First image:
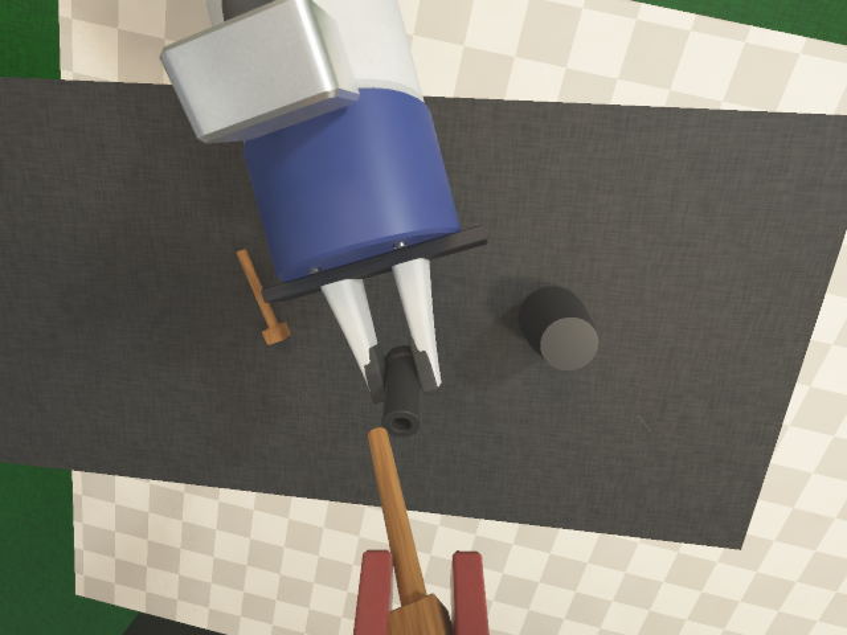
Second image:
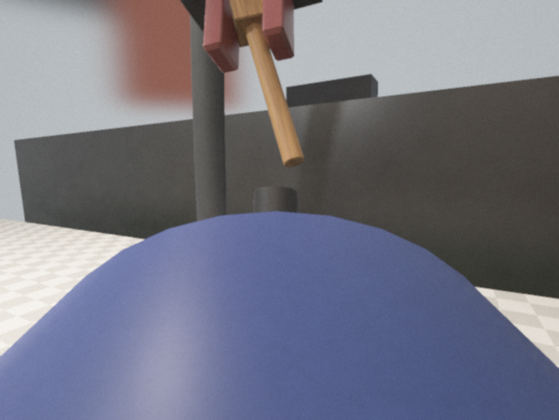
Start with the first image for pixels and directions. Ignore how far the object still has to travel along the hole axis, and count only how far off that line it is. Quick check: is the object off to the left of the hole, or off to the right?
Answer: It's off to the left.

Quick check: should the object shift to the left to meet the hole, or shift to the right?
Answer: It should shift to the right.

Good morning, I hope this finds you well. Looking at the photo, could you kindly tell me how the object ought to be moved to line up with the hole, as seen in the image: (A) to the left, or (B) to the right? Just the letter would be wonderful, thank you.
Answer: B

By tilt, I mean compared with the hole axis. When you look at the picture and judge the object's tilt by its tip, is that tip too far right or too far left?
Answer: The tip is too far left.

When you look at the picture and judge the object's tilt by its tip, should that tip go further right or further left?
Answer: The tip should go further right.

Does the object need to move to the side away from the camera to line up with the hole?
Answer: Yes

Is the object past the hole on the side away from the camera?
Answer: No

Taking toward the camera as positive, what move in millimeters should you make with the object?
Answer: -3.9 mm
